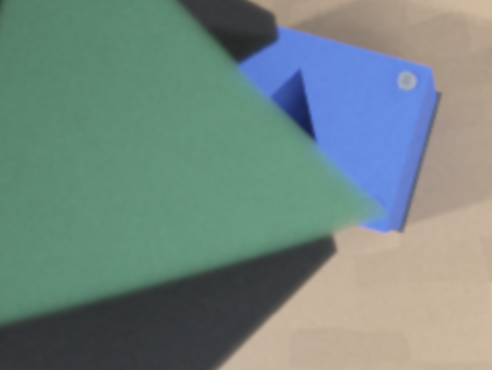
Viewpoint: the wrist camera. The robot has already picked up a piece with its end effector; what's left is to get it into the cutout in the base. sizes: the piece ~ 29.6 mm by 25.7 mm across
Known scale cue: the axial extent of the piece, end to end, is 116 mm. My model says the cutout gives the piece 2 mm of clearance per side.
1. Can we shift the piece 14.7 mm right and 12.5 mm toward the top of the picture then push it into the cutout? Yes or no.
No. That move goes the wrong way. Swing the piece's back end 7 degrees left, pivoting on its tip. Twist it 33 degrees clockwise, as seen from its back end. Move the piece 14.7 mm left and 12.5 mm toward the top of the picture. Then guide it straight in.
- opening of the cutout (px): (278,140)
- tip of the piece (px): (299,182)
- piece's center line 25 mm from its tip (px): (285,179)
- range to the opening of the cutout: 19.4 cm
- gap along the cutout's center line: 36.5 mm
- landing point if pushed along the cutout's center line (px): (329,187)
